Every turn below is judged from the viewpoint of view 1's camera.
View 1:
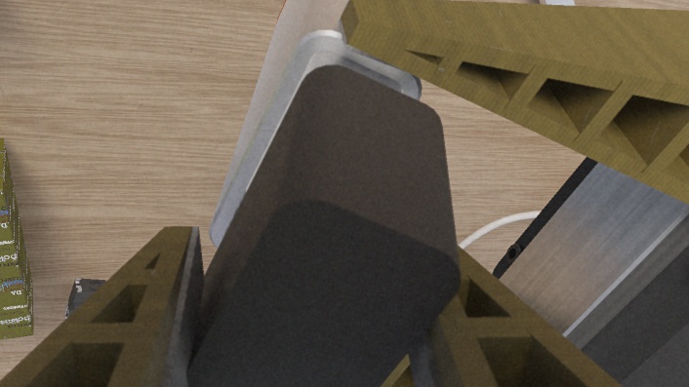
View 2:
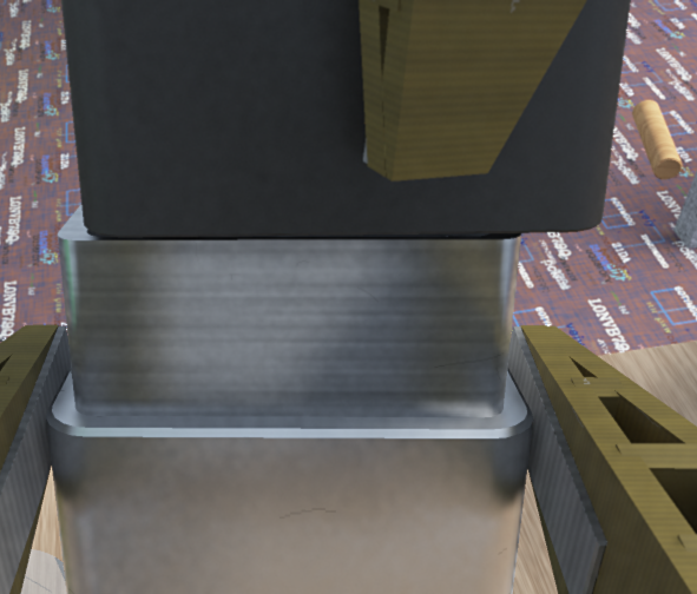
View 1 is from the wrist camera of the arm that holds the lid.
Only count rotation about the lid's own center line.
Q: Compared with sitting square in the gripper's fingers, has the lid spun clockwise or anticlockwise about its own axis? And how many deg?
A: Clockwise, 25°
